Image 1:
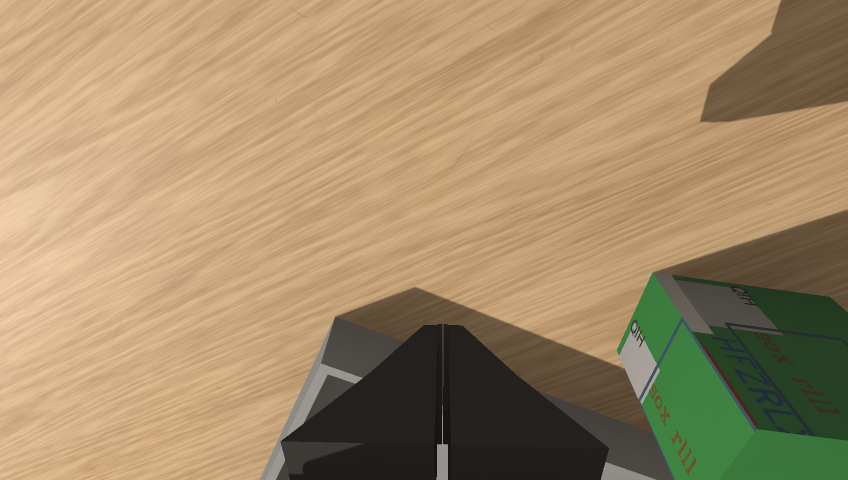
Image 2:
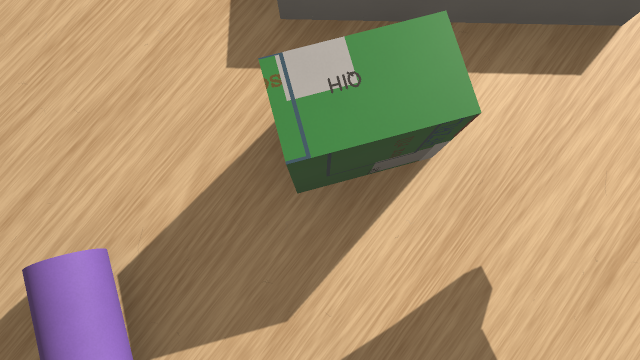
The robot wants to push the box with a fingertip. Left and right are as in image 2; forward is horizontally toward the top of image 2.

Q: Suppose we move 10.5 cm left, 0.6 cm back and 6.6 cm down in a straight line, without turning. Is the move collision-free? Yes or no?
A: No
